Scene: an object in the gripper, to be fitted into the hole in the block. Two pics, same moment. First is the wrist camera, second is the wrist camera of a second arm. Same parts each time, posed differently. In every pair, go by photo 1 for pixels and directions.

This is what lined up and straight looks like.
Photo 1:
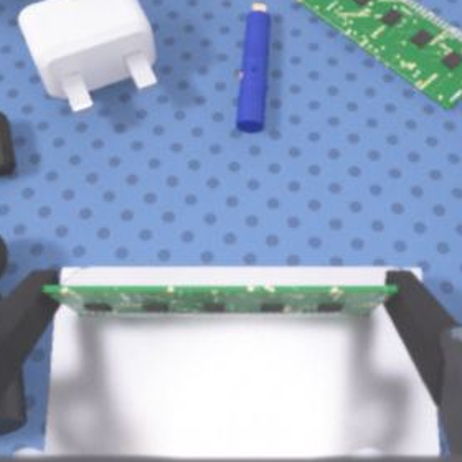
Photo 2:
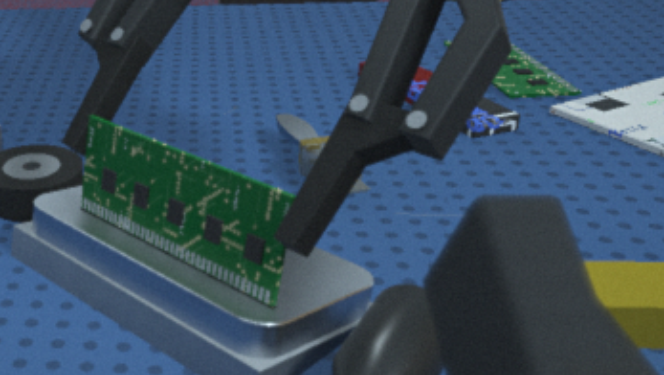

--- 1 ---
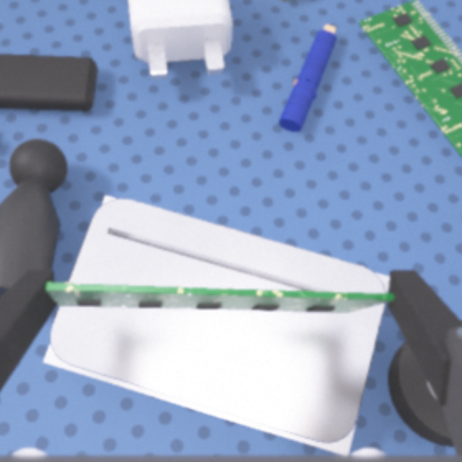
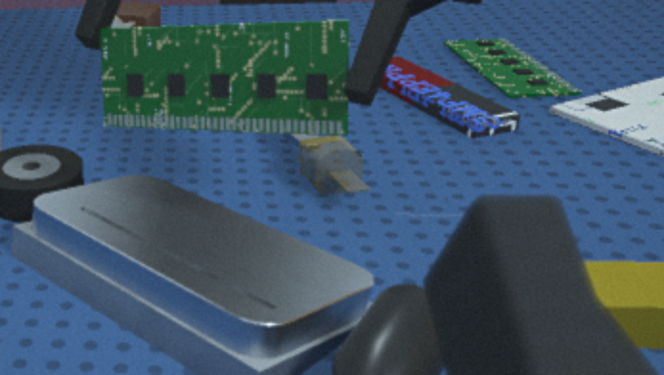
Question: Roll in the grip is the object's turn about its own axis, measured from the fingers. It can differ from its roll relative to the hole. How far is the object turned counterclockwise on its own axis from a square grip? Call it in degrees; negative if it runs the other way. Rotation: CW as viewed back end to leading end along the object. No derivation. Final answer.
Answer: 0

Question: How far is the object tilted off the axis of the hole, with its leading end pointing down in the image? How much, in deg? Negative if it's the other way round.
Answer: -3

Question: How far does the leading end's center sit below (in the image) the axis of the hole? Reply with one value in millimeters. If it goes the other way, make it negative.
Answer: 20

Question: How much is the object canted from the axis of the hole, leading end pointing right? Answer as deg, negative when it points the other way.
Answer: -11

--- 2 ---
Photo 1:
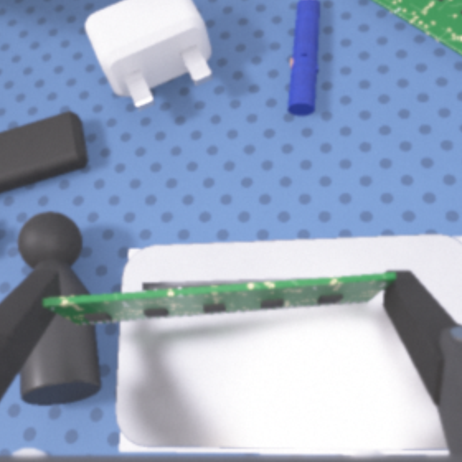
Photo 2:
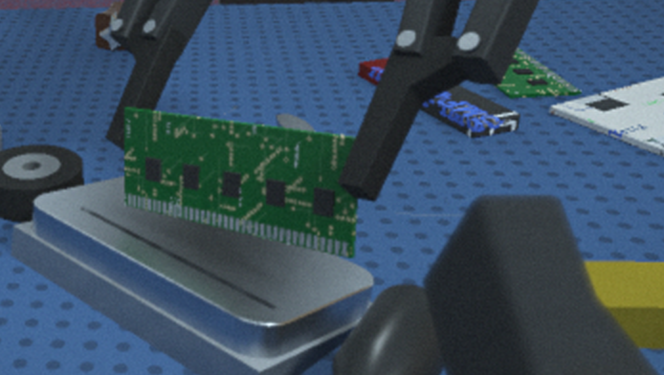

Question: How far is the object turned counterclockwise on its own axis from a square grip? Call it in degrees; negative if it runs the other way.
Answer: 4

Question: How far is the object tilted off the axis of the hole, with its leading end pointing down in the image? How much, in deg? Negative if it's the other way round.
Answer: 0

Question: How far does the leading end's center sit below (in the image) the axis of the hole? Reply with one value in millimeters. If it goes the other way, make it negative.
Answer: 9

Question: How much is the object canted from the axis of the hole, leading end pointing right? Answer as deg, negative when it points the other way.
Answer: -9

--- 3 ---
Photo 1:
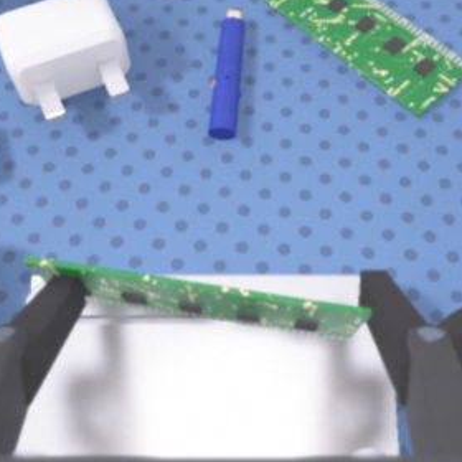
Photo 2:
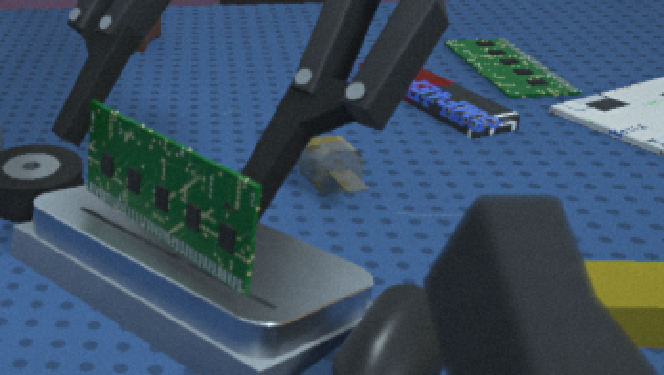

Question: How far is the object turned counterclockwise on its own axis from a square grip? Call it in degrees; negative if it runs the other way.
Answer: -9

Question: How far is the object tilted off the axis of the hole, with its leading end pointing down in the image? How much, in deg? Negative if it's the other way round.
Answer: 4

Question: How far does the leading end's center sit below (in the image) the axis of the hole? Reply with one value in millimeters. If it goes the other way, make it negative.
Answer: -1

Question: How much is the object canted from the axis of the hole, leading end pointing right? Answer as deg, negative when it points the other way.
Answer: 0

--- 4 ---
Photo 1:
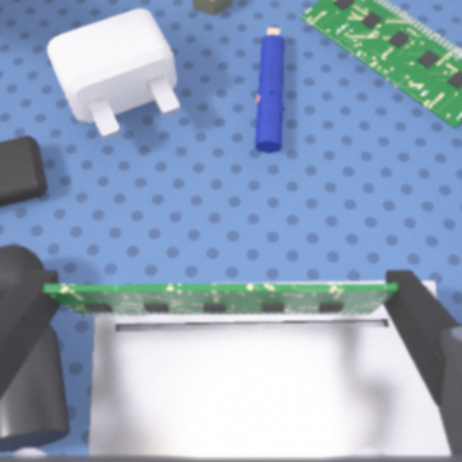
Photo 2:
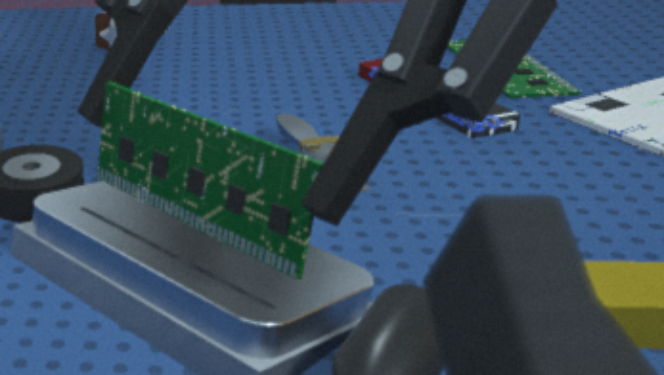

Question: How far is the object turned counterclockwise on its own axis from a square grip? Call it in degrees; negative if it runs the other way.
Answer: 0

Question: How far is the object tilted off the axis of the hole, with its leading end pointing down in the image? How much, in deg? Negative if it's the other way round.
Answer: 1

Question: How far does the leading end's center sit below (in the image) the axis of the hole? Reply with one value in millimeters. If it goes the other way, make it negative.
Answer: -2

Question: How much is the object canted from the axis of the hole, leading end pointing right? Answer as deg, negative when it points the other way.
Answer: 1

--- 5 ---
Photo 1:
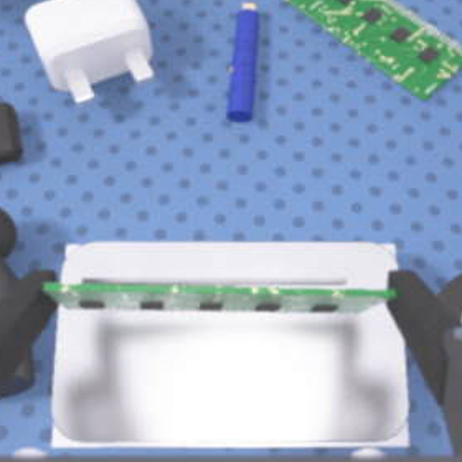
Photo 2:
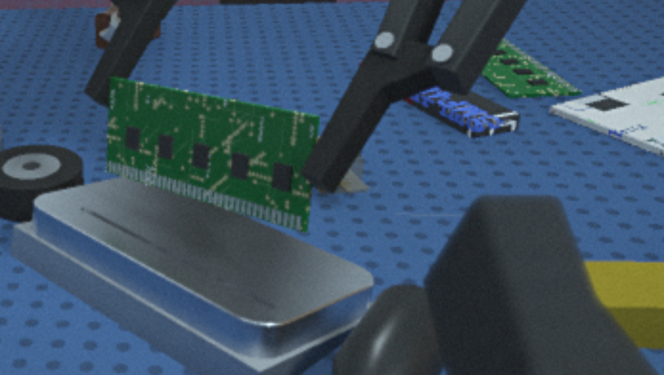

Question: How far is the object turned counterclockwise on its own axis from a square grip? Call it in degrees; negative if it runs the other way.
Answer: 0

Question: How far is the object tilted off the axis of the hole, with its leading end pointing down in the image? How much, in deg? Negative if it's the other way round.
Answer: -1

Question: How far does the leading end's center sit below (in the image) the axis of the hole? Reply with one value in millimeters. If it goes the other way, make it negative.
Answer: 10

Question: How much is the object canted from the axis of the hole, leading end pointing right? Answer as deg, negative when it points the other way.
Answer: -6
